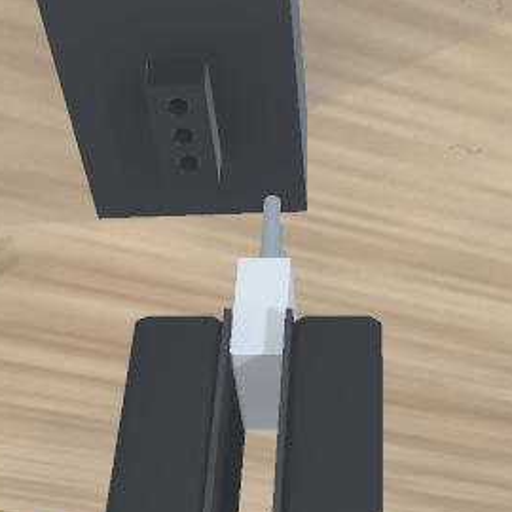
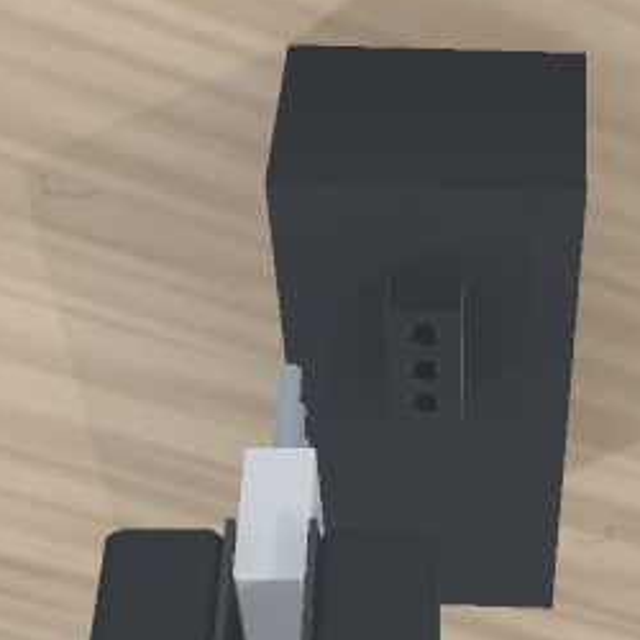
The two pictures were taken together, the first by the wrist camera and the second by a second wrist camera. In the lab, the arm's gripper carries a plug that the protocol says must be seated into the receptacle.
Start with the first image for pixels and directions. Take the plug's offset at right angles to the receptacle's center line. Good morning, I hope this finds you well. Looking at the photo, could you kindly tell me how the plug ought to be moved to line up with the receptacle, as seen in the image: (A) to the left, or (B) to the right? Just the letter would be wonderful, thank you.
A

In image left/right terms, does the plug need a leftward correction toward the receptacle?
Yes

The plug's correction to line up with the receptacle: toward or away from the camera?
Toward

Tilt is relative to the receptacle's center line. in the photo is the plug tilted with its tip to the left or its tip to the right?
right

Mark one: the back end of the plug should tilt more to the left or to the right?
right
